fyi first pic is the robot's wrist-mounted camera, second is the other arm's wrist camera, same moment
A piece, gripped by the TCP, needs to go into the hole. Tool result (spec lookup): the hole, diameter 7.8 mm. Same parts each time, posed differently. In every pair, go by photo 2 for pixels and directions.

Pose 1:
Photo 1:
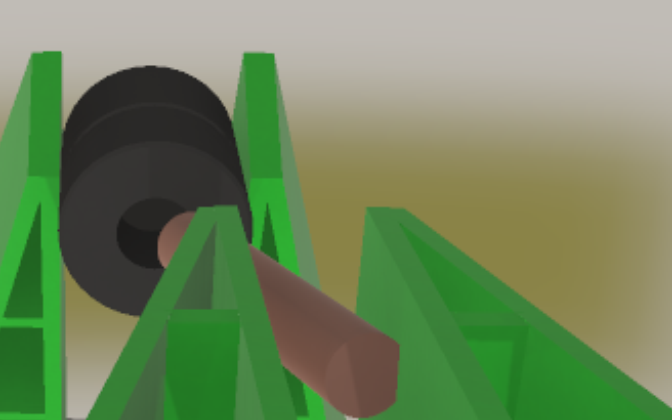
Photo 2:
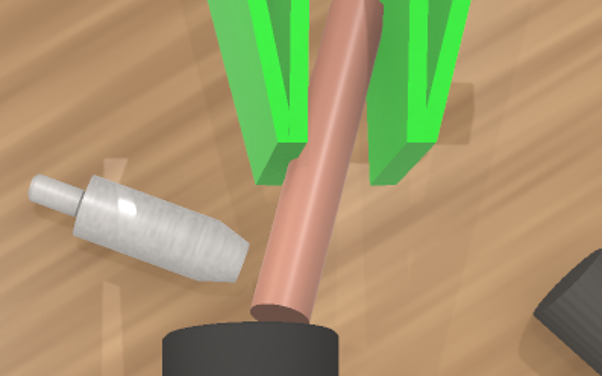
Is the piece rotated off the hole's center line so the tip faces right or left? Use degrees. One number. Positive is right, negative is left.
-13.8

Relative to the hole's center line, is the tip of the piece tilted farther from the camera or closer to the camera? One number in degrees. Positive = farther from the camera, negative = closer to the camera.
-13.0

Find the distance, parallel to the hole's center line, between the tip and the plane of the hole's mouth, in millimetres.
2.0 mm

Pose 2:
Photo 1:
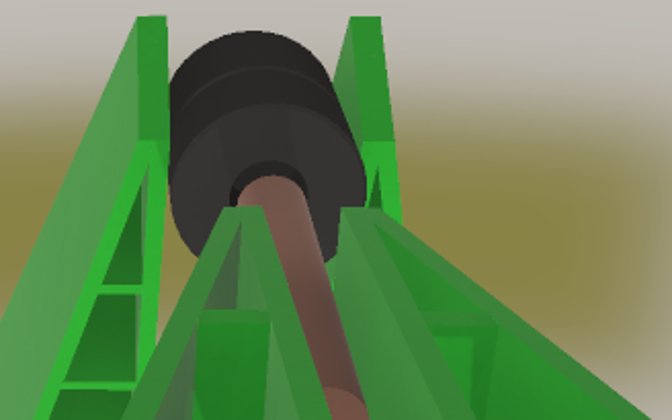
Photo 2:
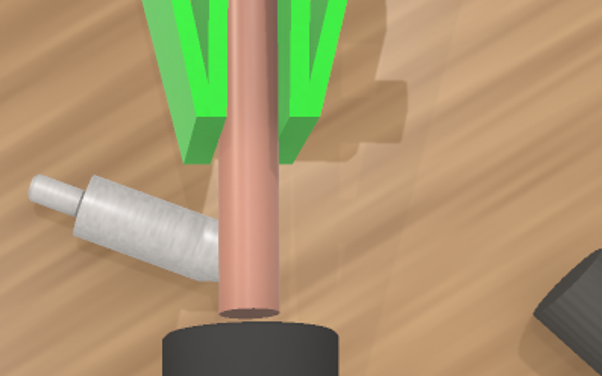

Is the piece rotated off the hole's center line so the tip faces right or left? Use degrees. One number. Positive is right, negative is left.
0.0

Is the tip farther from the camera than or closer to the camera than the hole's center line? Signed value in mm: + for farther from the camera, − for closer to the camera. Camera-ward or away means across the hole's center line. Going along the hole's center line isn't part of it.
0.0

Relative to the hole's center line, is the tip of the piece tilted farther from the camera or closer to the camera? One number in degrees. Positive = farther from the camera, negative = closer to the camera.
0.0

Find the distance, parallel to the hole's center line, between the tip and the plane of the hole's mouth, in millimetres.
2.5 mm

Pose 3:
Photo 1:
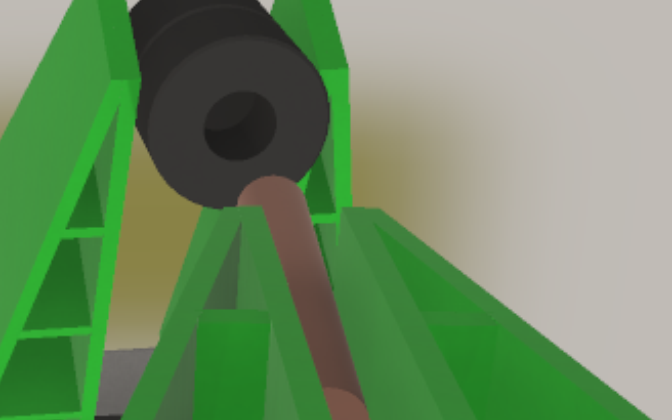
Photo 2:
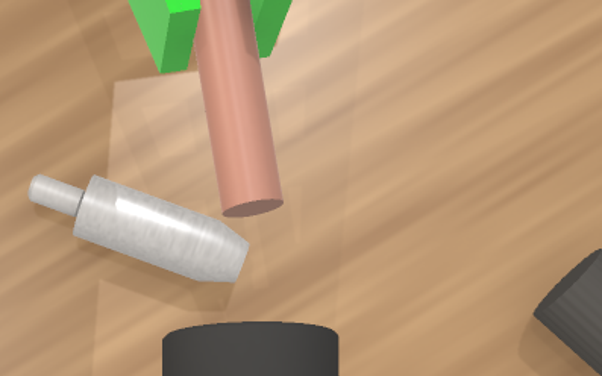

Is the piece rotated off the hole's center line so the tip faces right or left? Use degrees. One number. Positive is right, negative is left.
8.9

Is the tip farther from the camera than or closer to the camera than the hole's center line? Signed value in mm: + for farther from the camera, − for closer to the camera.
-3.3

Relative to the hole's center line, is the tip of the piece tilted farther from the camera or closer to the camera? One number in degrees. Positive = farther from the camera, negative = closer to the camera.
1.6

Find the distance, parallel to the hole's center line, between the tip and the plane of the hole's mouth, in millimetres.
13.4 mm
